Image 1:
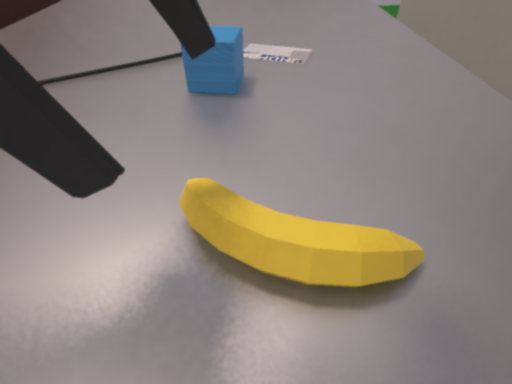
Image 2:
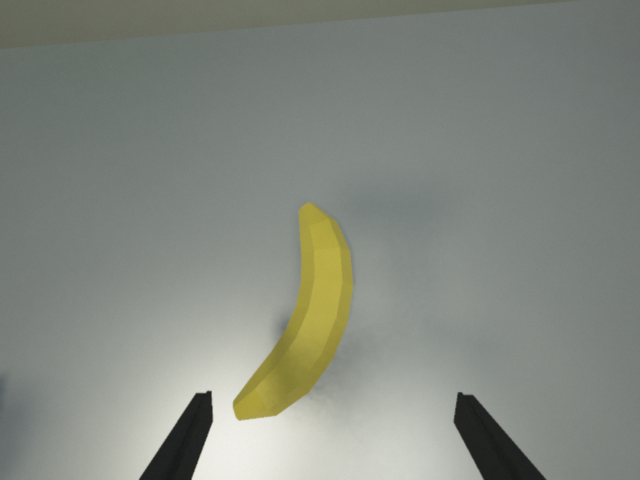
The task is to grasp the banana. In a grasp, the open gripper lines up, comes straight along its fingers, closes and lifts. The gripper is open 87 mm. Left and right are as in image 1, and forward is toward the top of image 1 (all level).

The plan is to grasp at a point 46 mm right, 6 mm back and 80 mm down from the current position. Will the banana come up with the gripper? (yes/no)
yes
